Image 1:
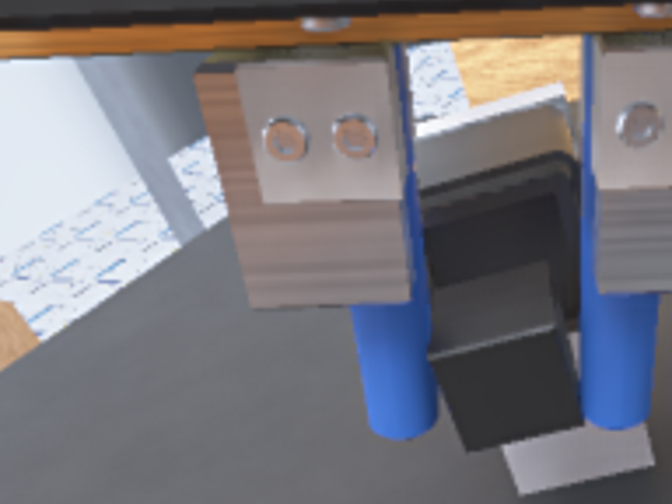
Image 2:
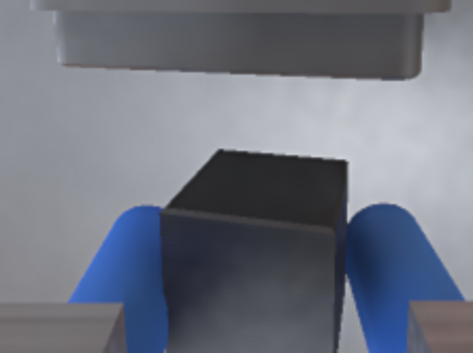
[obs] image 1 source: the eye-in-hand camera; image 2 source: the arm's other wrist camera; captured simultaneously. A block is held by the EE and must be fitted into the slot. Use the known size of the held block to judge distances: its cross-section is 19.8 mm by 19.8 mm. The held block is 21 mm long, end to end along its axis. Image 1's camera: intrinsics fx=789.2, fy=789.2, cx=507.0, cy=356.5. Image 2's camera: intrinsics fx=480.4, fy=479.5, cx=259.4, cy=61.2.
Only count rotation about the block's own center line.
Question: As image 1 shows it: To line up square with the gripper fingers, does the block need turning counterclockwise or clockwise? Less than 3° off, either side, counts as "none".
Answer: clockwise
